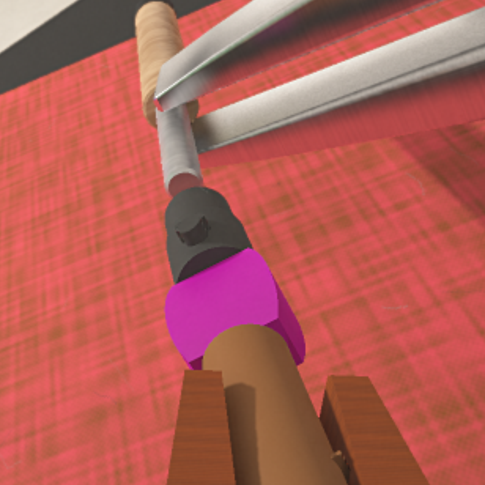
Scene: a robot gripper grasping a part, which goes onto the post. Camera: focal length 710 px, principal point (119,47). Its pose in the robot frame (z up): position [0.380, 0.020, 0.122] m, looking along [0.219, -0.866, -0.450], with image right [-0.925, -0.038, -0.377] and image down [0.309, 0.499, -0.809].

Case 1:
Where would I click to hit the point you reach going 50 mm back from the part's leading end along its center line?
(281,467)
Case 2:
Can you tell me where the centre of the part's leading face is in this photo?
(197,216)
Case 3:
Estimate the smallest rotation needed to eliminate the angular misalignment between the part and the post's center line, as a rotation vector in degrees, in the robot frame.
[-4, 0, -5]
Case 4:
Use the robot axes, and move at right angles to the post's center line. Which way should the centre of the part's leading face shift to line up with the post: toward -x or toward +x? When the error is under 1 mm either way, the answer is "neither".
+x
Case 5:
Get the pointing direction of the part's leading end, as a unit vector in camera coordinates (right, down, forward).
[-0.06, -0.25, 0.97]
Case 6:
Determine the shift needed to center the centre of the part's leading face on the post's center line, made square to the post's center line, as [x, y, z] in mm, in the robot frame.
[1.3, 0.1, 0.0]
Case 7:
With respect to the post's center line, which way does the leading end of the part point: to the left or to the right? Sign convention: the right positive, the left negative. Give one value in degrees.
-4
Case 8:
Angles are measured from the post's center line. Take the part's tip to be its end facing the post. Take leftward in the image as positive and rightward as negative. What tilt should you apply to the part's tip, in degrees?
-4°
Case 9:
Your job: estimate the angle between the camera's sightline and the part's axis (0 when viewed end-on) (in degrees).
30°
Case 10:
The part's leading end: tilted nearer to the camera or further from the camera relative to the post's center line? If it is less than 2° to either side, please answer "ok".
Further
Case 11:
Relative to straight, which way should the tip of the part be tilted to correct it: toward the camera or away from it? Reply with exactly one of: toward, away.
toward
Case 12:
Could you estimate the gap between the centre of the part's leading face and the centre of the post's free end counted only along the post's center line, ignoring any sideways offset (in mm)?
10.1 mm
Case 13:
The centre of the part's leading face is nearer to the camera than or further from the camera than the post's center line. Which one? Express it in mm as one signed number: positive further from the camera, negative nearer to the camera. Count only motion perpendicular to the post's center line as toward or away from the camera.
-0.3
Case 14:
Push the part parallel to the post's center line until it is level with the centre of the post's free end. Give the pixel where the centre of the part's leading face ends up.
(191,184)
